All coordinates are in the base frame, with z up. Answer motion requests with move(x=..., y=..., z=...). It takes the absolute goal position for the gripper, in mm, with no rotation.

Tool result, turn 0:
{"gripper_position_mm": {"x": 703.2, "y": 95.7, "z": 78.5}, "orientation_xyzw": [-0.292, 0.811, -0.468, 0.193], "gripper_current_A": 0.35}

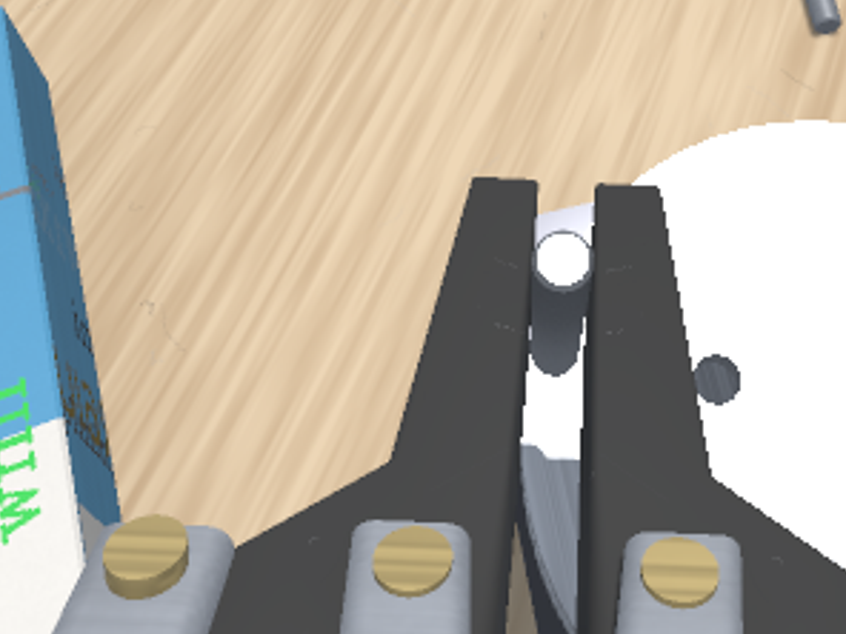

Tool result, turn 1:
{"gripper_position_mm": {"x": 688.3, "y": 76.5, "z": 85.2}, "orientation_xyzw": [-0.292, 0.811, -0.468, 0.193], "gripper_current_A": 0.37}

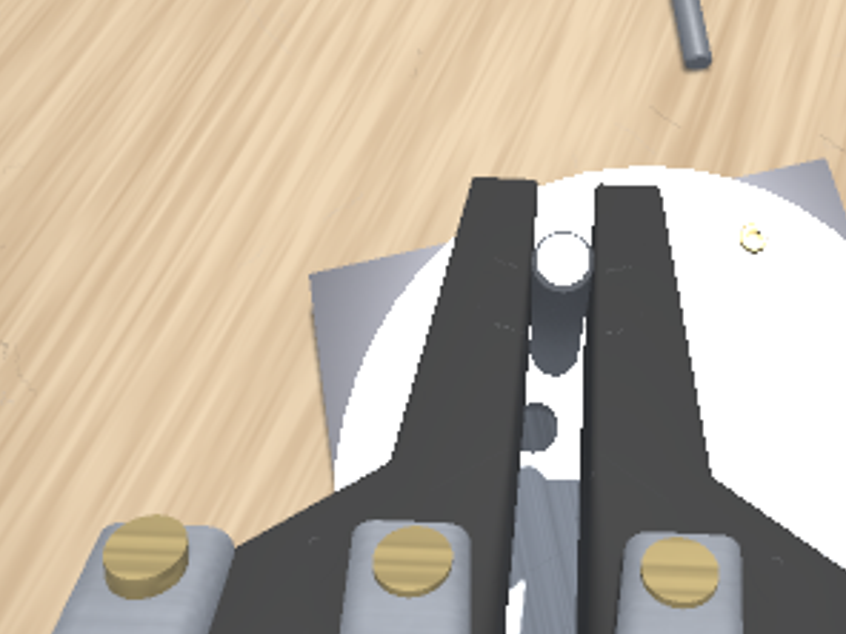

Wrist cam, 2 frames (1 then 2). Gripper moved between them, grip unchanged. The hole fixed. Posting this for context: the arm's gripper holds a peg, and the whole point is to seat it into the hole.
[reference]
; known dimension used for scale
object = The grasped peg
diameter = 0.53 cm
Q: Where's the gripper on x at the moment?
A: 688.3 mm
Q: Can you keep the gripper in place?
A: move(x=688.3, y=76.5, z=85.2)
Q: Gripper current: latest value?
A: 0.37 A
